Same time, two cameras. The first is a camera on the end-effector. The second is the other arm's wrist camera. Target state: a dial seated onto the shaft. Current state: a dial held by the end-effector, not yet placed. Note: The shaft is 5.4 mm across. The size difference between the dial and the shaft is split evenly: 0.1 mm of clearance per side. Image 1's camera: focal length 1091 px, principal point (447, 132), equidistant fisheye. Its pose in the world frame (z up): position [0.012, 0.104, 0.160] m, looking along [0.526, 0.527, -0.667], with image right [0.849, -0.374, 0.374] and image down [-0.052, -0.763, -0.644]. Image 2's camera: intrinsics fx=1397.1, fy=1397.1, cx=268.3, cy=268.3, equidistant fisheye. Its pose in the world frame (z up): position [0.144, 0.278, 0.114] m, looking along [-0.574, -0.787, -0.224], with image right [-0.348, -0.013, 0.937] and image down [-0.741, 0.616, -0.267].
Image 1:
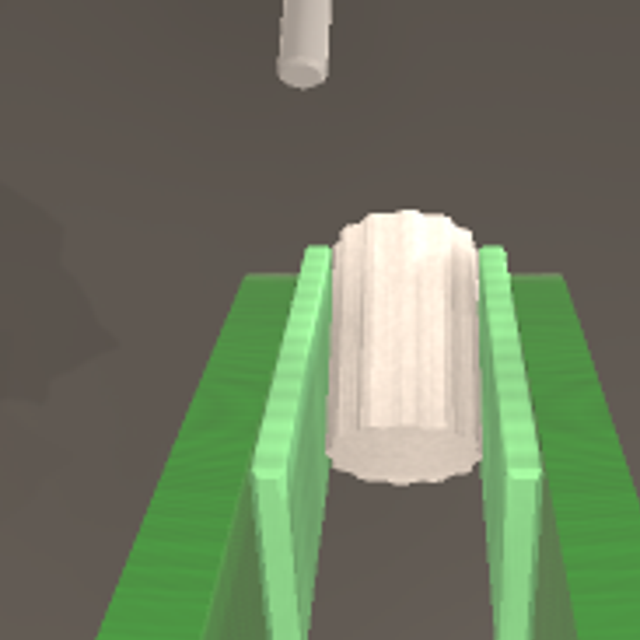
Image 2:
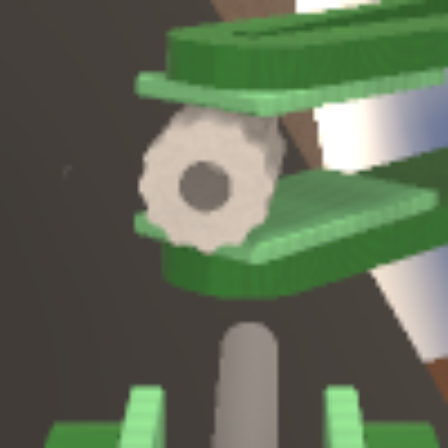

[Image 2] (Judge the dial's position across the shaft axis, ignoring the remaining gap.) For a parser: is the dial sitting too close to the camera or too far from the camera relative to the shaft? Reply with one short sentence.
It is too close to the camera.
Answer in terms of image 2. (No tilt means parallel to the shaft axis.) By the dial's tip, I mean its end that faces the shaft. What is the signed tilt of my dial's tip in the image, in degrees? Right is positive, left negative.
-4.2°
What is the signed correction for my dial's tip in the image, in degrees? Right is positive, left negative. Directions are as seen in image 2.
4.2°
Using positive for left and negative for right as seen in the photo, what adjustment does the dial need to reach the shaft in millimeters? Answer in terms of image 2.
-6 mm
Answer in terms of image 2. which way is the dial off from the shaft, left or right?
left
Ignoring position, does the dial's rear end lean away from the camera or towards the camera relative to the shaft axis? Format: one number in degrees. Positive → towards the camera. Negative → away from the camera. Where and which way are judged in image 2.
-0.7
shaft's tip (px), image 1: (302, 76)
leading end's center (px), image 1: (405, 250)
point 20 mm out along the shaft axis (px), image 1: (292, 237)
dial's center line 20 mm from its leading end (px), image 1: (404, 429)
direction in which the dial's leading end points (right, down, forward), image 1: [-0.01, -0.77, 0.63]
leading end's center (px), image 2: (205, 186)
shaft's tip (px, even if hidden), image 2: (249, 345)
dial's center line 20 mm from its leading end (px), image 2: (224, 149)
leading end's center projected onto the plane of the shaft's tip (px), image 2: (196, 235)
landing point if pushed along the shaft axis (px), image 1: (404, 105)
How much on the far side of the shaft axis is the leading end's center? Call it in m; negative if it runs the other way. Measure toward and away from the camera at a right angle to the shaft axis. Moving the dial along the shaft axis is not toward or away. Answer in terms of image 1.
0.005
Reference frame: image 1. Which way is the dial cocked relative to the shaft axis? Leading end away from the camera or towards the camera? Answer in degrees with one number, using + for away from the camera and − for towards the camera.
4.1
